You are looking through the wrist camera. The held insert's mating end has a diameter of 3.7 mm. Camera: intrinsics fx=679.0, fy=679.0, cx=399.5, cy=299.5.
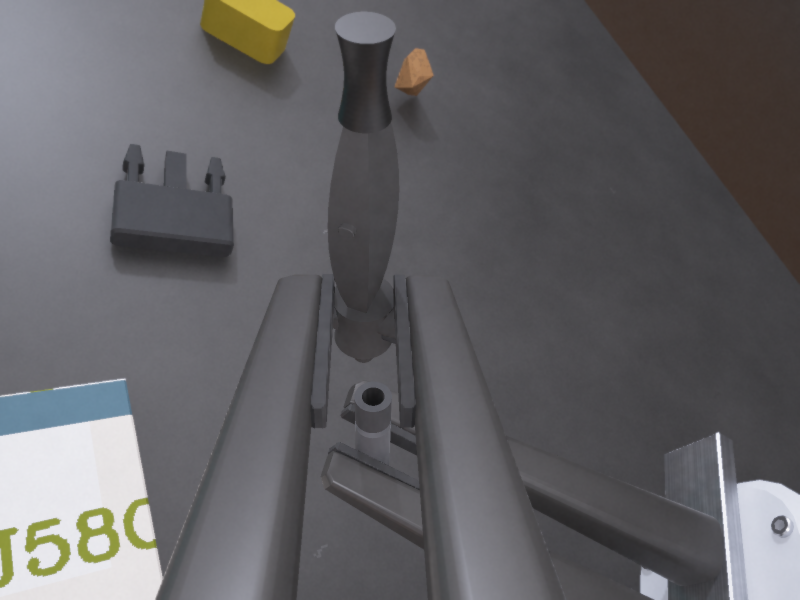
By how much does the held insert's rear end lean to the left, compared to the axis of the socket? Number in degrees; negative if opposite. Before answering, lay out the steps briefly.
Tip at [363, 354]
50 mm back along its center line: [365, 107]
If it were straight, that would be at [361, 83]
The difference has a component of 3.5 px to the right
At about 8.54 px/mm, that's 3.5 / 8.54 = 0.4 mm
Its rear end leans asin(0.4 / 50) = 0° that way
Final answer: 0

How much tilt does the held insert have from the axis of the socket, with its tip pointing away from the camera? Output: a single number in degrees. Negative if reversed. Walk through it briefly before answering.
If it were straight, the held insert would be seen about 40° from end-on
It's seen about 34° from end-on
Its rear end leans 40 - 34 = 6° nearer to the camera, so its tip points further from the camera
Final answer: 6
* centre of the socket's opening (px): [373, 396]
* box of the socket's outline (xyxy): [361, 387, 384, 405]
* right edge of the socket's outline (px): [384, 396]
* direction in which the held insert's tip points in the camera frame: [-0.04, 0.63, 0.78]
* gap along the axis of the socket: 11.6 mm
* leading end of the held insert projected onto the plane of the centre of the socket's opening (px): [364, 395]
